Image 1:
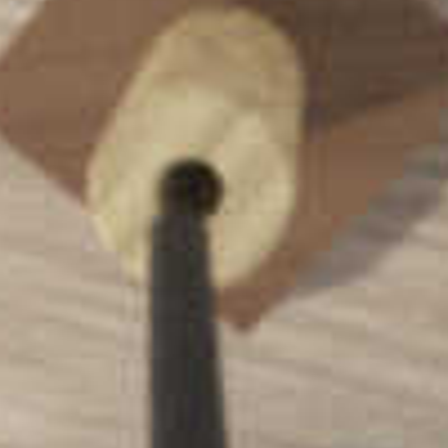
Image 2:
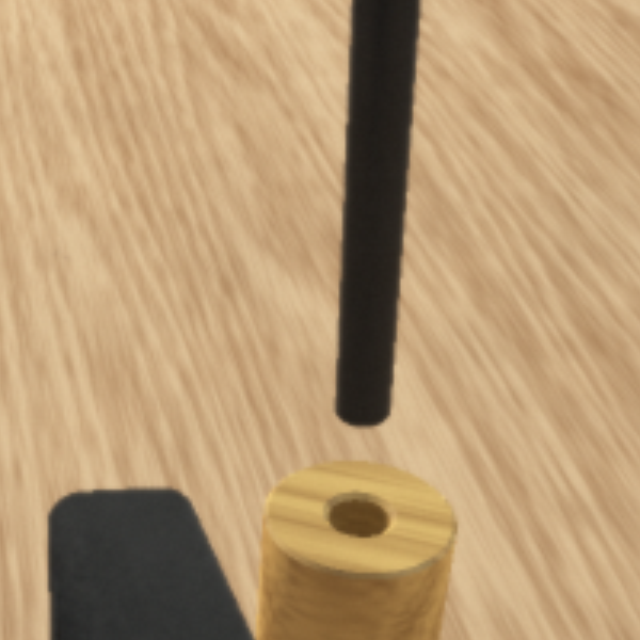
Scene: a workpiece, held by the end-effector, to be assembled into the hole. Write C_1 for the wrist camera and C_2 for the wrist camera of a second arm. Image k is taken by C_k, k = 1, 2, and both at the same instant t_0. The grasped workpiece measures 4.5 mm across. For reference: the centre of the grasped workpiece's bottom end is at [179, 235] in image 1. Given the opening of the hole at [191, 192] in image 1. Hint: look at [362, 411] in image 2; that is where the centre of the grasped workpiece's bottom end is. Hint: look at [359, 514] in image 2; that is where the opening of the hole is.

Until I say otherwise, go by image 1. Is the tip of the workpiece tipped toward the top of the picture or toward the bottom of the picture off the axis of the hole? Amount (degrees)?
Up, 5 degrees

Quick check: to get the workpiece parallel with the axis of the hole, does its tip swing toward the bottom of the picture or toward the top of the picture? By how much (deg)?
Down, 5 degrees

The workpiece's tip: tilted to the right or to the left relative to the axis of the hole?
Left

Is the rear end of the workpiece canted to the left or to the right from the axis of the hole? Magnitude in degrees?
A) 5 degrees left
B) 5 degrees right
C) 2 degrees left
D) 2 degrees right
B

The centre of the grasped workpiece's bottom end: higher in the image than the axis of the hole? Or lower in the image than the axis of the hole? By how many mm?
Lower, 1 mm
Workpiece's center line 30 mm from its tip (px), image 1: [187, 411]
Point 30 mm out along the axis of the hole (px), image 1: [160, 302]
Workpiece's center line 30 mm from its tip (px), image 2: [381, 82]
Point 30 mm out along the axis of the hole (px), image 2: [395, 198]
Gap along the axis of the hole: 11 mm
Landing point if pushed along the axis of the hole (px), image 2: [351, 514]
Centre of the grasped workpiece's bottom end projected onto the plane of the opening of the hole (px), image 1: [189, 200]

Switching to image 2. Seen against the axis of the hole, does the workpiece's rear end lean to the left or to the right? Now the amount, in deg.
Left, 2 degrees
